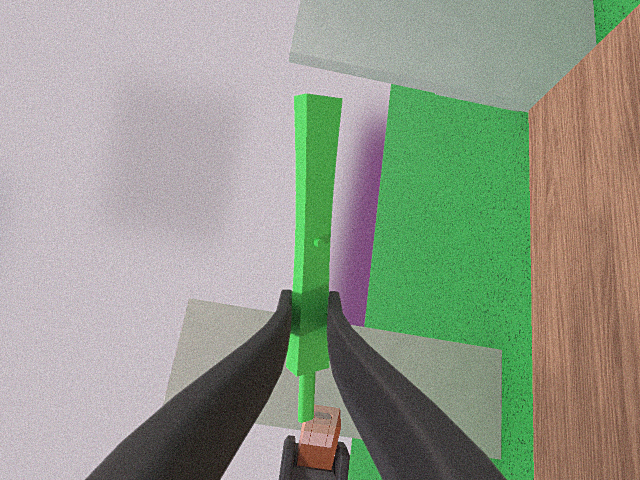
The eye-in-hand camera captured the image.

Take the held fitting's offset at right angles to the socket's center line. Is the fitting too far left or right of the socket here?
left
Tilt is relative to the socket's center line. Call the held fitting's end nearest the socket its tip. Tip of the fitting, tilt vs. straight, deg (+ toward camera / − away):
7.7°
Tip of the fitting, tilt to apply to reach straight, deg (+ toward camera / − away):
-7.7°
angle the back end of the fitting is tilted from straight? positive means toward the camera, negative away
-7.7°
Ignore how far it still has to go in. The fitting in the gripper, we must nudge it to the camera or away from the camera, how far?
Away from the camera, 9.1 mm.
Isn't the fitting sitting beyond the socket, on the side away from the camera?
No
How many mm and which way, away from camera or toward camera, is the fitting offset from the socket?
9.1 mm toward the camera.
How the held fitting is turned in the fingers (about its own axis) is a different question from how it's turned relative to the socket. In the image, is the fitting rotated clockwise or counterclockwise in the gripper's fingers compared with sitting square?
counterclockwise
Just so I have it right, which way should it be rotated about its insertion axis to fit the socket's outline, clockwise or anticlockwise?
Clockwise
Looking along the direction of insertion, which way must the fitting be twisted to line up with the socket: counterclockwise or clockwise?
clockwise
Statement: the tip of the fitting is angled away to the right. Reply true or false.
true
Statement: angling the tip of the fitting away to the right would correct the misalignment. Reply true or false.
false
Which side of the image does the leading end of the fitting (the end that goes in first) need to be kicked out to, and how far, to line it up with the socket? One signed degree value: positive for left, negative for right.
8.5°
